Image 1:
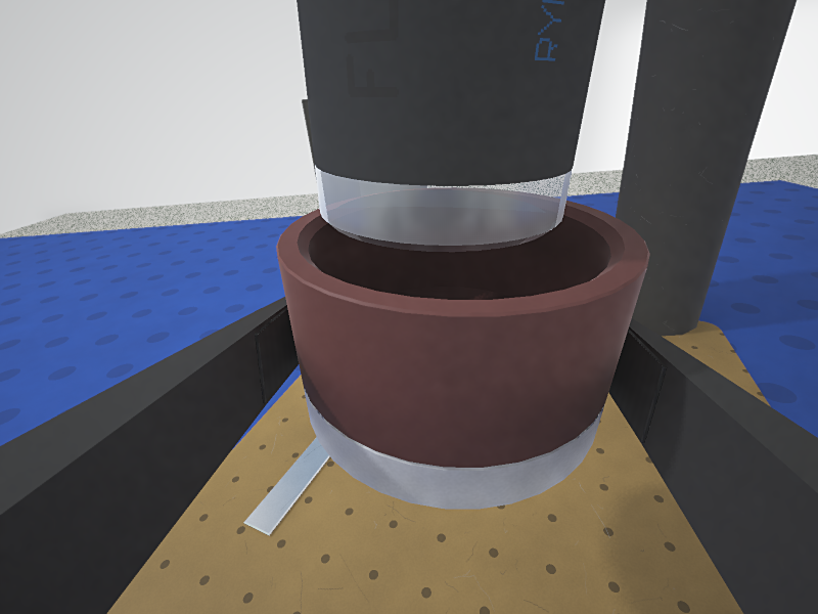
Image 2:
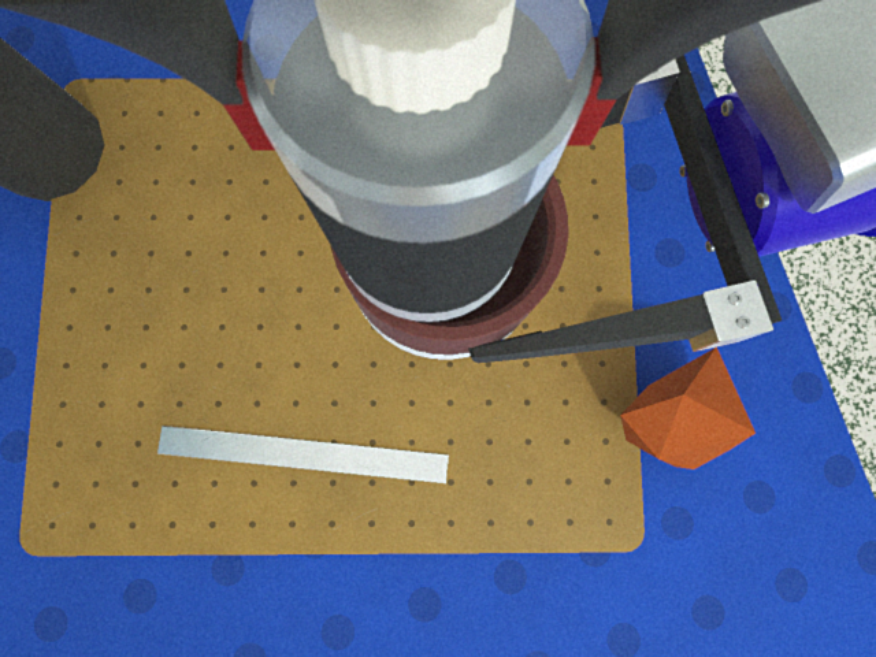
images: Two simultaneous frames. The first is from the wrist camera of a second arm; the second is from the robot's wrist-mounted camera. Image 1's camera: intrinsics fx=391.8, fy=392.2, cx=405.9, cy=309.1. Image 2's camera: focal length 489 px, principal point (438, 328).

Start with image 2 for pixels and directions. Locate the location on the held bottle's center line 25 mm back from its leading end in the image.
(426, 201)
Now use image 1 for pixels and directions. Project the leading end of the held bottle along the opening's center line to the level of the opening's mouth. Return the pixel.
(438, 216)
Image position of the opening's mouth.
(454, 226)
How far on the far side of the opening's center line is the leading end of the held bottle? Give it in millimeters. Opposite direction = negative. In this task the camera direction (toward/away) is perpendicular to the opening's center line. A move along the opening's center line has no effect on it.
7.9
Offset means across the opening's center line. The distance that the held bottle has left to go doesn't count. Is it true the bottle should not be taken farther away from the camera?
Yes
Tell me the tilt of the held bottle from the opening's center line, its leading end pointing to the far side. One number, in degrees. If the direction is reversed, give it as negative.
-1
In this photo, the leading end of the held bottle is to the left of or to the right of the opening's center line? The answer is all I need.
left
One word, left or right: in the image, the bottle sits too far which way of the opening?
left
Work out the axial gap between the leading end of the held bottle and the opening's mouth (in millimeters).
0.8 mm
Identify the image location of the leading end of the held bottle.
(438, 213)
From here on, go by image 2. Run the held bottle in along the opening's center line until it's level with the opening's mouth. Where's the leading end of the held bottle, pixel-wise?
(428, 237)
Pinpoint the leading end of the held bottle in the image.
(428, 236)
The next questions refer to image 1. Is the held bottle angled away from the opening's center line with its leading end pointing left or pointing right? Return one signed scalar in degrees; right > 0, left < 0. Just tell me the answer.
-1
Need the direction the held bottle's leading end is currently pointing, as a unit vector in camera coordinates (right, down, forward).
[0.00, 0.87, 0.49]
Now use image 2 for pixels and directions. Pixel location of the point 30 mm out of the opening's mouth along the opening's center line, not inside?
(453, 177)
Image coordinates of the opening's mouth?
(449, 222)
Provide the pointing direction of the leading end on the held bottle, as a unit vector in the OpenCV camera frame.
[0.00, 0.21, 0.98]
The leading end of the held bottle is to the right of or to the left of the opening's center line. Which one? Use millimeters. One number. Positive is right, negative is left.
-6.5
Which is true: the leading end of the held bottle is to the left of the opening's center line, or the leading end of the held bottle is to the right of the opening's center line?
left
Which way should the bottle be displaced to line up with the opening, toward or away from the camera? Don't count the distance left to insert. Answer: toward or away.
away
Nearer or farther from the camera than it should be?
nearer
